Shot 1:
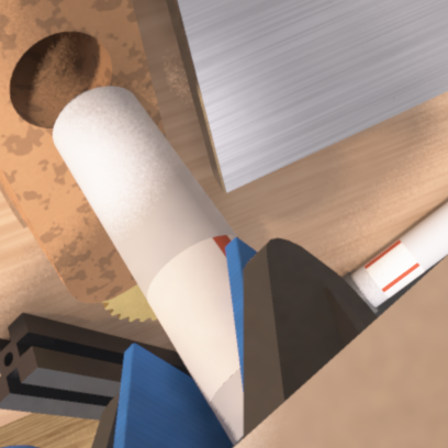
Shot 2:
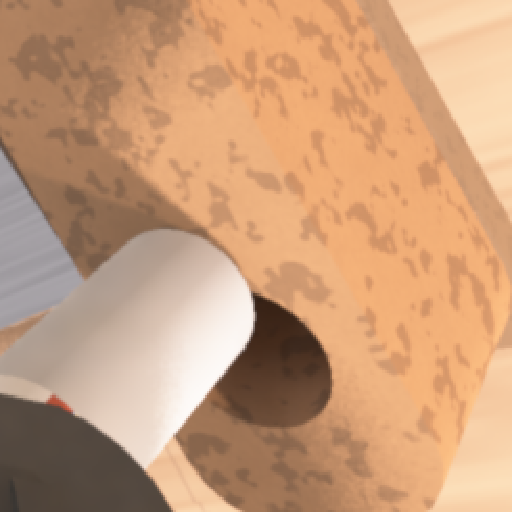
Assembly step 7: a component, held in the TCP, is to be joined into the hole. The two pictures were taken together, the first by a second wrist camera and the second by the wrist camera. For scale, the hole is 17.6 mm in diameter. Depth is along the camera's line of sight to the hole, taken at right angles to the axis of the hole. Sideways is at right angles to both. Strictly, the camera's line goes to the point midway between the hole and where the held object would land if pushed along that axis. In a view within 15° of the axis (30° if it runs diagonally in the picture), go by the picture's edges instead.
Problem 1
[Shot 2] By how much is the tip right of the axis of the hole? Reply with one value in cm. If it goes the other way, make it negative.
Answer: -0.91
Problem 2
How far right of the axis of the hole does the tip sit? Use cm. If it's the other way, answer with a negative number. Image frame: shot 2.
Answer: -0.91
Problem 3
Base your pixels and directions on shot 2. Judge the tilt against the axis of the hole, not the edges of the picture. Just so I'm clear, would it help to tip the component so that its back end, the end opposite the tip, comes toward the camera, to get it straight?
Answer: No
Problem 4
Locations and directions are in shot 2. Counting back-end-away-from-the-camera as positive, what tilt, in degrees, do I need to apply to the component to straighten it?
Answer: 7 degrees
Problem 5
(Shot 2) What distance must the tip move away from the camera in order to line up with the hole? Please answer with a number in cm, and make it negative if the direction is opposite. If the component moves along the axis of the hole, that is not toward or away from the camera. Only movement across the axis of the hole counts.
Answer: +0.32
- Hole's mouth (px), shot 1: (63, 81)
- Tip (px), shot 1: (95, 120)
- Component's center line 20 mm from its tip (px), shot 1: (148, 201)
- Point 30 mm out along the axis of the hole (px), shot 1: (158, 191)
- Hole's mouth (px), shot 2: (249, 358)
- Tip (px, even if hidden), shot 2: (183, 294)
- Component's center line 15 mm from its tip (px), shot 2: (124, 357)
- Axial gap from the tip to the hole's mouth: 0.11 cm
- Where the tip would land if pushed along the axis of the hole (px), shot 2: (187, 289)
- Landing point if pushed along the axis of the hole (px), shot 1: (92, 116)
